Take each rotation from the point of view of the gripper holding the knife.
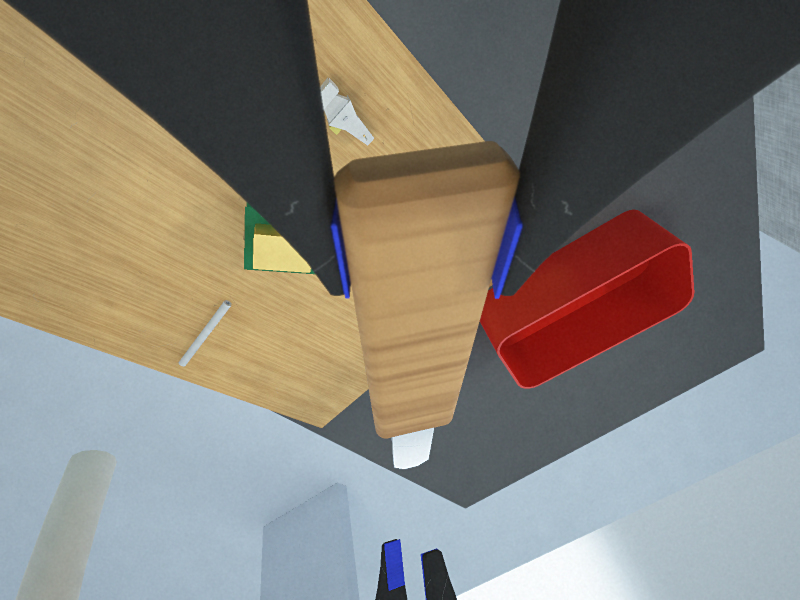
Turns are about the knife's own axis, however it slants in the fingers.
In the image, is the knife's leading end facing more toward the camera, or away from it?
Away
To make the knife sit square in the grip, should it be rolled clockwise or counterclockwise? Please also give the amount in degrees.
Clockwise, 13°
